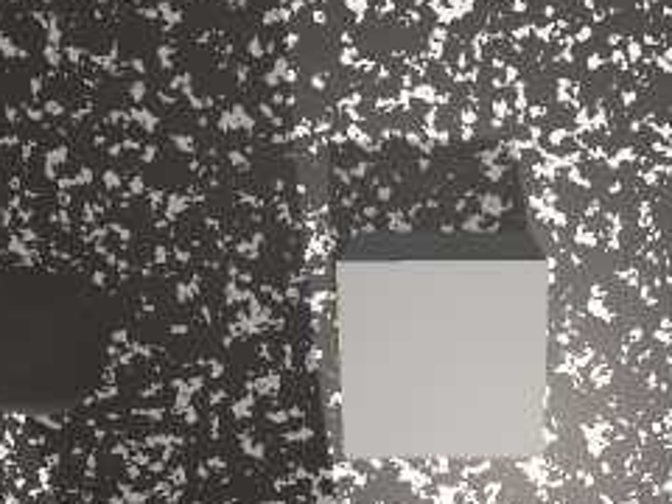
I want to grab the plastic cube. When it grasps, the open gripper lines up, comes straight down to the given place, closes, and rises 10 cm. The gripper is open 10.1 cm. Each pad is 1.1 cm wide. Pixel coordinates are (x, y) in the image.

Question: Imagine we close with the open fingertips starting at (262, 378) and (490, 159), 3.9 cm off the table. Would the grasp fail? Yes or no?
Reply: Yes
